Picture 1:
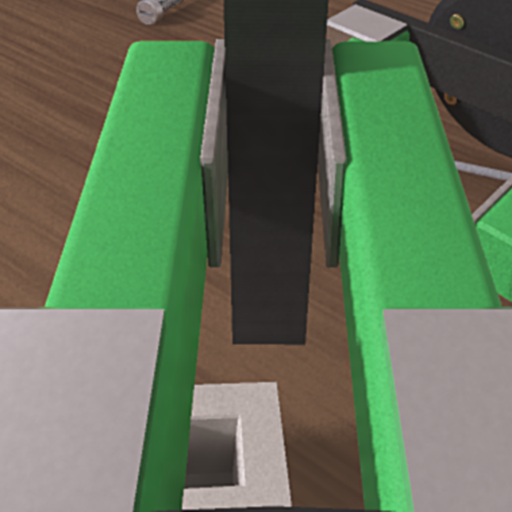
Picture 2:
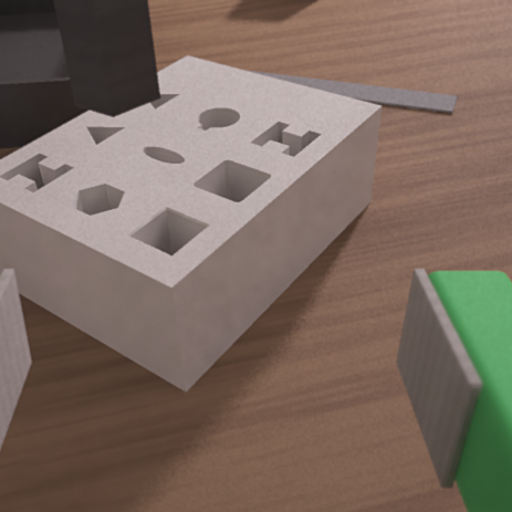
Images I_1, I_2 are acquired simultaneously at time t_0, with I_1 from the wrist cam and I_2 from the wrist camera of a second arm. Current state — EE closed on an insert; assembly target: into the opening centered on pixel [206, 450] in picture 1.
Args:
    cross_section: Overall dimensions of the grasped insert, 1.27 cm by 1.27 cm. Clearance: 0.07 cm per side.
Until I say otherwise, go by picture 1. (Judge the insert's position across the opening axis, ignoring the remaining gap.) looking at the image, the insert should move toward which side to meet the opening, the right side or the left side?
the left side

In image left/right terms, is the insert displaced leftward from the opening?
No

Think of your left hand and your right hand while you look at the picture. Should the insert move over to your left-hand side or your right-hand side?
It should move over to the left-hand side.

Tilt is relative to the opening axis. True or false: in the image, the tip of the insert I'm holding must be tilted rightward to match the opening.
False

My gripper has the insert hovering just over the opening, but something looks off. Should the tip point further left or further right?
Further left.

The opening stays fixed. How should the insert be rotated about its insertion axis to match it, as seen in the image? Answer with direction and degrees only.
counterclockwise 5.8 degrees

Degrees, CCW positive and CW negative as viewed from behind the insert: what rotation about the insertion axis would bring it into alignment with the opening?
5.8°

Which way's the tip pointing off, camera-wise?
Away from the camera.

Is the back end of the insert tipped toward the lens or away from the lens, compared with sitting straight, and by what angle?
Toward the lens, 6.2°

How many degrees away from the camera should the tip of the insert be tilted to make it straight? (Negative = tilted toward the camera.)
-6.2°

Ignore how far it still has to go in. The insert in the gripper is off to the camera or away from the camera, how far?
Away from the camera, 1.1 mm.

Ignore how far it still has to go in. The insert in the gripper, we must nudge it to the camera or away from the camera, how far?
To the camera, 1.1 mm.
